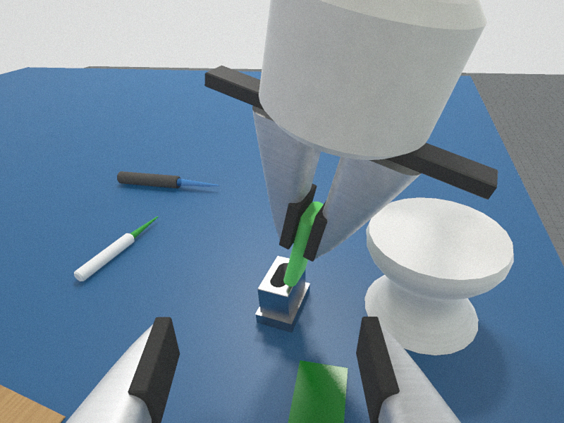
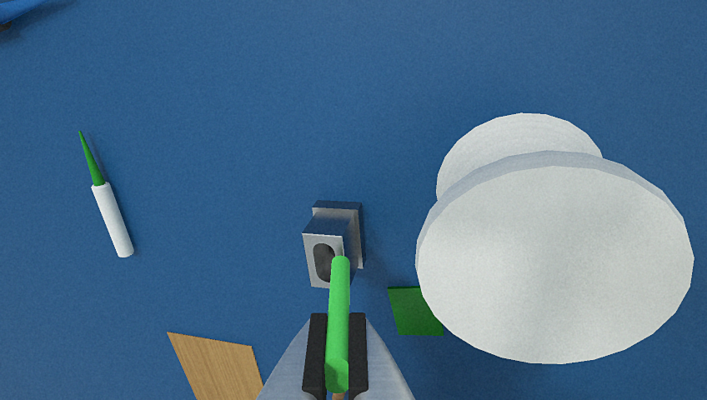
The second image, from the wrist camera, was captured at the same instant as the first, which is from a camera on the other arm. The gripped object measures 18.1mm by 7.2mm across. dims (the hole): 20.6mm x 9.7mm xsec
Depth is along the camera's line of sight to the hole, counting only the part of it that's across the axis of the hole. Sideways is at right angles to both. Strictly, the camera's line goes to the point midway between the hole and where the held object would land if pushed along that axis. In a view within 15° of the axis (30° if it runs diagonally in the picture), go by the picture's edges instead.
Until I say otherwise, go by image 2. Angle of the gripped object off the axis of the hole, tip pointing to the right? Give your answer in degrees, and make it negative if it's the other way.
-15

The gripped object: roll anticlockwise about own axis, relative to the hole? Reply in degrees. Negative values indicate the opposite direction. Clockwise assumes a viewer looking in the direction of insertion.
-5

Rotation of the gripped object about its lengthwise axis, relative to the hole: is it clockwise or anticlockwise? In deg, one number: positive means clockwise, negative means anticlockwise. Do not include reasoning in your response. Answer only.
5

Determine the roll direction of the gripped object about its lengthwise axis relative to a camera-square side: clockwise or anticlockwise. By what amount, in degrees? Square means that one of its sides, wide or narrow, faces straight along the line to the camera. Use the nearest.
anticlockwise, 3°

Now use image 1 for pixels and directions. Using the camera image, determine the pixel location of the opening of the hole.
(282, 274)

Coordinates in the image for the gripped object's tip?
(294, 274)

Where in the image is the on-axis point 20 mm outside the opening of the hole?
(280, 246)

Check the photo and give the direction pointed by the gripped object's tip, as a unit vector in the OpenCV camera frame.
[-0.16, 0.72, 0.67]

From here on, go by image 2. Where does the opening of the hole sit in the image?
(325, 263)

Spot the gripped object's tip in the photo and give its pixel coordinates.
(340, 272)

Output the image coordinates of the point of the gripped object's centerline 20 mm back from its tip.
(339, 310)

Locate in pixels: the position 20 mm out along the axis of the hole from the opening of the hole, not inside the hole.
(308, 295)

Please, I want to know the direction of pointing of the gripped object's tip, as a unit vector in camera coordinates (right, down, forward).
[0.00, -0.53, 0.85]

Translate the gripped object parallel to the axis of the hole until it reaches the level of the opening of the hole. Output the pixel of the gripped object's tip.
(343, 267)

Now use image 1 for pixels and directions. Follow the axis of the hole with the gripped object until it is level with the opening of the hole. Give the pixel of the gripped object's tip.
(294, 279)
